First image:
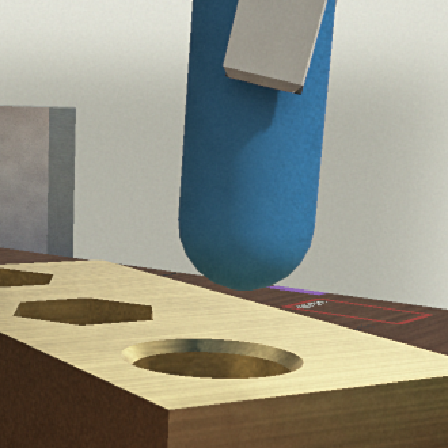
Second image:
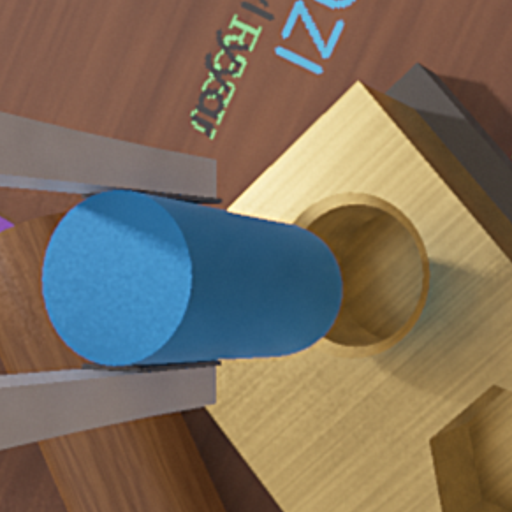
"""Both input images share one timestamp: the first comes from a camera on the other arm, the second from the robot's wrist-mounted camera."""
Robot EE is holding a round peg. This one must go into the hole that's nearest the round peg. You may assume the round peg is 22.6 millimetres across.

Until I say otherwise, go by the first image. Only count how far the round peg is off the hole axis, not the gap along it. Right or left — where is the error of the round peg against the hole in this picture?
Right
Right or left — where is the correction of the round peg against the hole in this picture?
Left
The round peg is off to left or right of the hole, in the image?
Right
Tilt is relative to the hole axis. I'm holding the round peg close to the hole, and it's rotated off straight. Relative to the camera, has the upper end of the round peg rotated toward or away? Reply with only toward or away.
toward
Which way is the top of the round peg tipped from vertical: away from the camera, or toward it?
toward
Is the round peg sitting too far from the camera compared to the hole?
Yes
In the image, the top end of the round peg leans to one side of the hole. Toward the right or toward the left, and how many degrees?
Toward the right, 1.7°
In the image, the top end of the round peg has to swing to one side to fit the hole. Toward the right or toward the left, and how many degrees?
Toward the left, 1.7°
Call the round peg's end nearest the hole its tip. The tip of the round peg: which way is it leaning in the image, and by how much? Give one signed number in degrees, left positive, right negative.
1.7°
